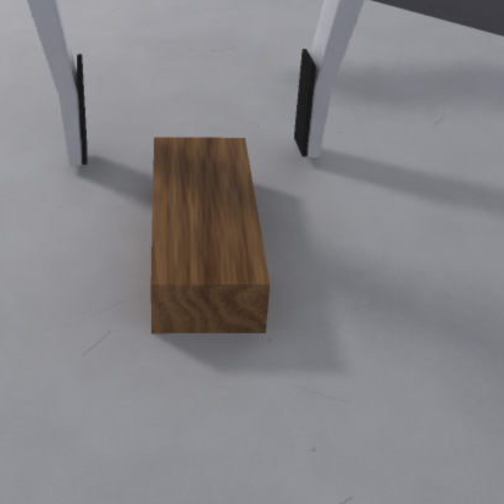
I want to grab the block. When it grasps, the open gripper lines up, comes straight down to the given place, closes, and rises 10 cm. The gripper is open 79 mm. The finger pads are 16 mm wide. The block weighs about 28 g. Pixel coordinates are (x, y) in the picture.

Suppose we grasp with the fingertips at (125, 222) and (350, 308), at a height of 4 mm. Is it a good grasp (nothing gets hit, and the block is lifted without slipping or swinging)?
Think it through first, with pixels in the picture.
Way in: clear.
The fingers overlap it by 13 mm from their tips.
Width at the pads: 47 mm
Once gripped, the pads press on it about 10° from head-on.
Weight: about 28 g
Center of mass: (203, 224), 9 mm horizontally from the middle of where it's gripped
The pads can hold that.
Answer: Yes
